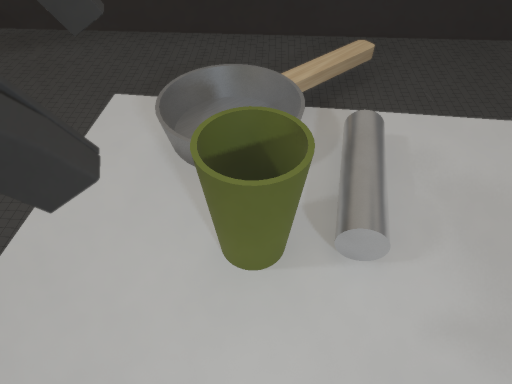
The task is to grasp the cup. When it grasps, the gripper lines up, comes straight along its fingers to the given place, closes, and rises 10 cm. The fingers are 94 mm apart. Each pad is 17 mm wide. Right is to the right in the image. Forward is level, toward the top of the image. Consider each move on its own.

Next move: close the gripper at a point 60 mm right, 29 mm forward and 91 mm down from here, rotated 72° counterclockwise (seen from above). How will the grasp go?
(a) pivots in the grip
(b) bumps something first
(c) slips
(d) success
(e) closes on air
d

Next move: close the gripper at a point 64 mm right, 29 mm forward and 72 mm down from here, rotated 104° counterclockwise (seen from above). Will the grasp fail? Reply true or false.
false

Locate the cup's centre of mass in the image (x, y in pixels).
(252, 200)
